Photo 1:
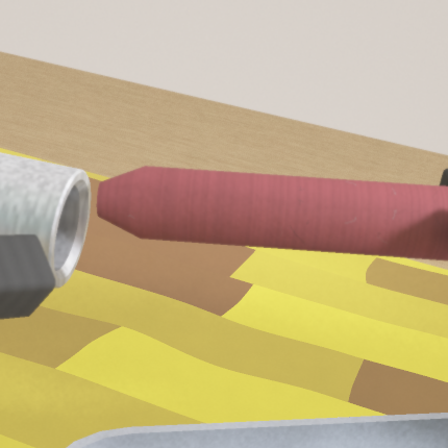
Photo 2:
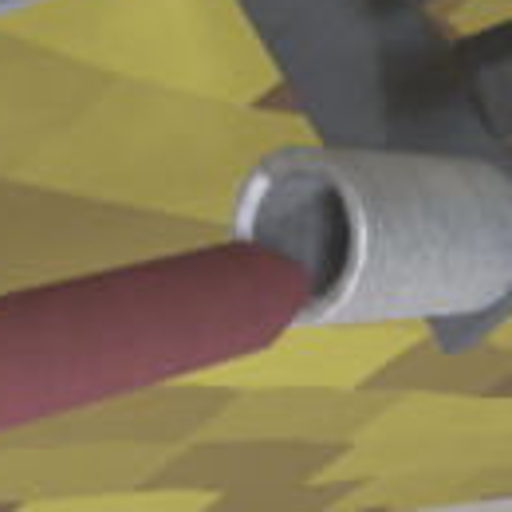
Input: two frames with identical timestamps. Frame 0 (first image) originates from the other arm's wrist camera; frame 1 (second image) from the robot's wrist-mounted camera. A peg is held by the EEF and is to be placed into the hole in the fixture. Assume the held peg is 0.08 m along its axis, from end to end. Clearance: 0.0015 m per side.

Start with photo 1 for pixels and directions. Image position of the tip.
(99, 199)

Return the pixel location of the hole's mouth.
(72, 229)

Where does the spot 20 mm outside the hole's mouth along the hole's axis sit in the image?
(173, 251)

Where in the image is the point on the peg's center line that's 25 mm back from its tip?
(233, 208)

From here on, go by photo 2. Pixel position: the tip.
(292, 283)

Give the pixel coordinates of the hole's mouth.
(292, 235)

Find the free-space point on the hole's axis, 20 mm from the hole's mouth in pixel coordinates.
(180, 237)

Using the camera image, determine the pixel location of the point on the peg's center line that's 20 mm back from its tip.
(173, 315)

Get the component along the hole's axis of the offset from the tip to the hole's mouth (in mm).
4.6

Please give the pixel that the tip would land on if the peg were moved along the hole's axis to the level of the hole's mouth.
(316, 282)

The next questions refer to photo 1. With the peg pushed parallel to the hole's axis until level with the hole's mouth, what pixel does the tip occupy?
(76, 194)

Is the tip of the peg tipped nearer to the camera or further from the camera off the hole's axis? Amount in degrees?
4 deg nearer

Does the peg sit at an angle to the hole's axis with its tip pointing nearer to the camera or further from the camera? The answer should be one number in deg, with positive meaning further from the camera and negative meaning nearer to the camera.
-4

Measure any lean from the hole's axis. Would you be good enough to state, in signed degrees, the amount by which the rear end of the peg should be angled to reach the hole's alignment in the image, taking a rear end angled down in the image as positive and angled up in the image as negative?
+8°
